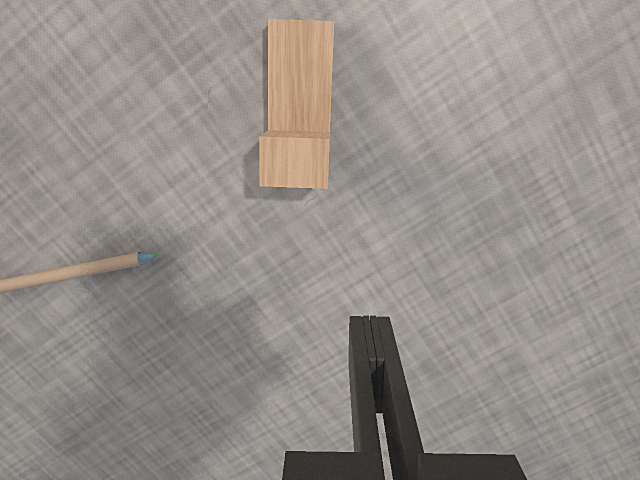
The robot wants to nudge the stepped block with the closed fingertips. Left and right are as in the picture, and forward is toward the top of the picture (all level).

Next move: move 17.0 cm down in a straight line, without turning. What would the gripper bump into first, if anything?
The table
